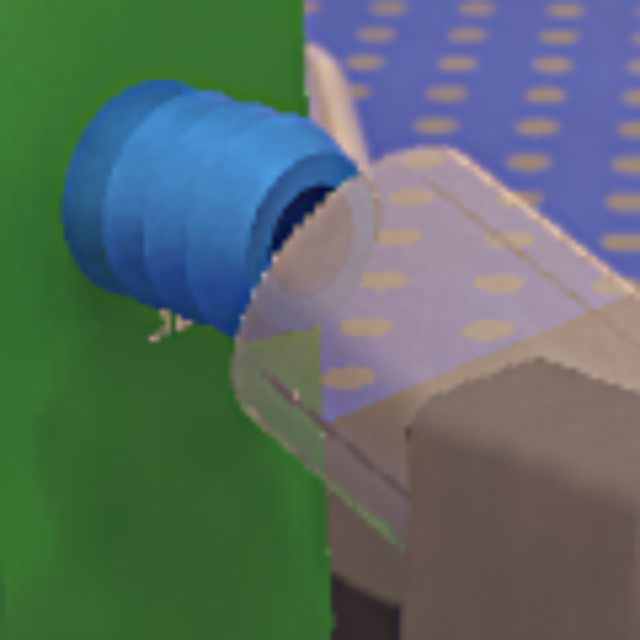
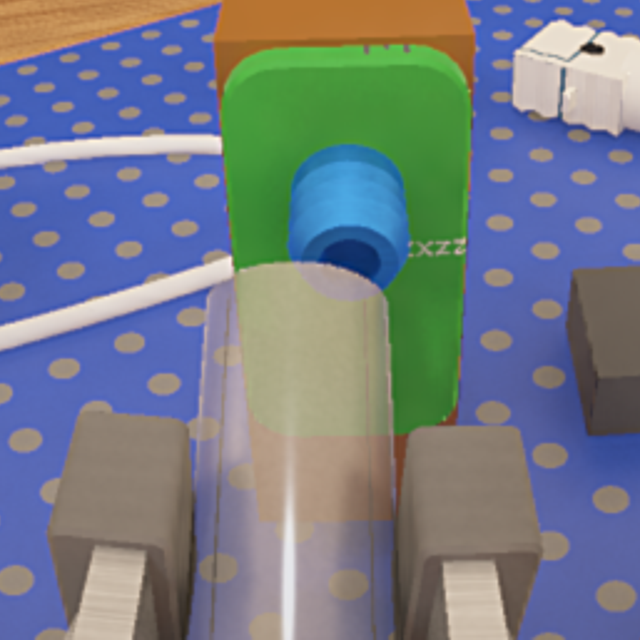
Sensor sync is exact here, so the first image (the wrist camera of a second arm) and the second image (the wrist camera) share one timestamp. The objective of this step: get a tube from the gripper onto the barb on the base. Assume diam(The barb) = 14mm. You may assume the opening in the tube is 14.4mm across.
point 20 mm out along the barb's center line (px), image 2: (352, 387)
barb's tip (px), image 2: (349, 263)
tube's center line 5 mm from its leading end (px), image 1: (417, 336)
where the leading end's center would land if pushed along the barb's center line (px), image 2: (299, 255)
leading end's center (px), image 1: (355, 285)
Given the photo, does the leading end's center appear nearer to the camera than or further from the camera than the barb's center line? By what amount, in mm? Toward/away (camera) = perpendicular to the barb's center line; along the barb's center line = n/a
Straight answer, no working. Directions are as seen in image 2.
nearer, 1.2 mm
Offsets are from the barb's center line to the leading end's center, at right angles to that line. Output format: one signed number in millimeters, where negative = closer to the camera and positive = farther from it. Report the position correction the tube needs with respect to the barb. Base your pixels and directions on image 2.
1.2
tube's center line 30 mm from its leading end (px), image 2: (293, 583)
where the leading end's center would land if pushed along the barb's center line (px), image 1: (242, 247)
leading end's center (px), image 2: (296, 306)
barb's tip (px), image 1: (312, 241)
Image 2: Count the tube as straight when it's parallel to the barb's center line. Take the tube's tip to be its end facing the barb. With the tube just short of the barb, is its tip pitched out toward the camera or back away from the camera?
Out toward the camera
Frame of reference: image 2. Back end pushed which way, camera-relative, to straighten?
Toward the camera.
